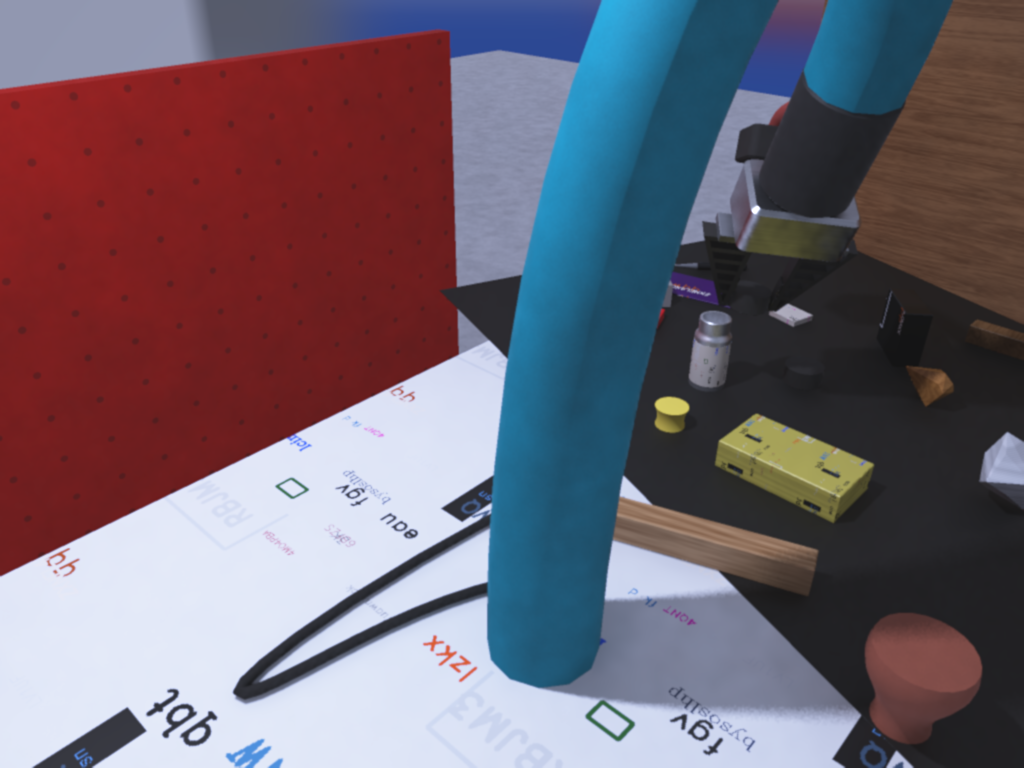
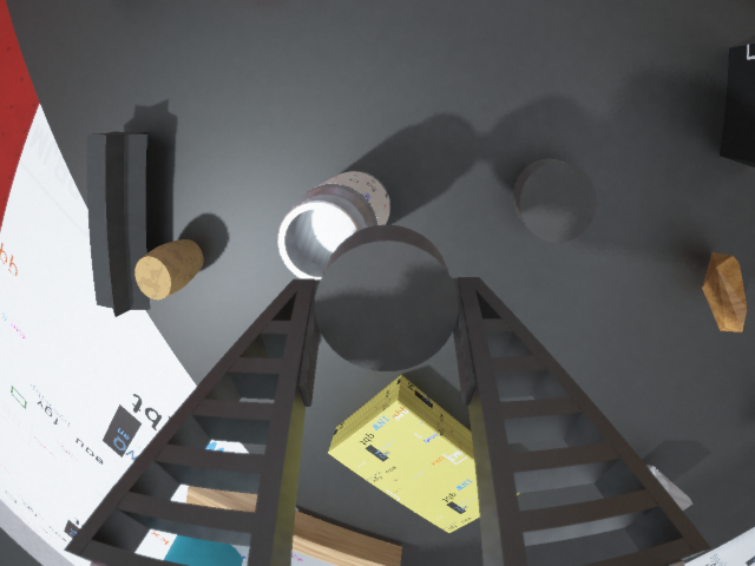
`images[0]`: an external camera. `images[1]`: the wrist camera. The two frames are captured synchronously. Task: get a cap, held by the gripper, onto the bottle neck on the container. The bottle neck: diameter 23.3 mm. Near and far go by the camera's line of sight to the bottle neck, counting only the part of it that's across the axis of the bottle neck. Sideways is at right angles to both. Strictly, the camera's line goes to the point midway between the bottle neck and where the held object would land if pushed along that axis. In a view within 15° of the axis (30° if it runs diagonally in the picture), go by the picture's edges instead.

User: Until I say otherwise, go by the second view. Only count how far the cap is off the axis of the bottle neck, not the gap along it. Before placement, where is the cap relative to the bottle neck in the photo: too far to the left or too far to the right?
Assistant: It's too far to the right.

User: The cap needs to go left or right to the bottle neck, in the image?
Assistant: Left

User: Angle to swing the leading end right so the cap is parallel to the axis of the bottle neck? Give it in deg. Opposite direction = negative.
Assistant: +6

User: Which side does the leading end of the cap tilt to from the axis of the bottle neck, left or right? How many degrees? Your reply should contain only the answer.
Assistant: Left, 6 degrees
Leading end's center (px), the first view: (746, 306)
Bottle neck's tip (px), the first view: (715, 317)
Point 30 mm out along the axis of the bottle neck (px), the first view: (721, 280)
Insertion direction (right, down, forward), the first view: [-0.01, 0.86, 0.51]
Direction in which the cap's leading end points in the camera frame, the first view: [-0.12, 0.85, 0.52]
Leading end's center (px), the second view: (386, 285)
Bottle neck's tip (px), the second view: (318, 244)
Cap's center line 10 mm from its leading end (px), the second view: (386, 303)
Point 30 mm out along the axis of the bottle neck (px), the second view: (280, 284)
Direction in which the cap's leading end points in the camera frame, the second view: [0.02, -0.36, 0.93]
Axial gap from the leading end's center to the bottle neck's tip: 12.6 mm
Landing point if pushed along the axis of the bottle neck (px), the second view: (391, 268)
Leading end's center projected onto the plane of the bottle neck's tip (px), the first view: (743, 321)
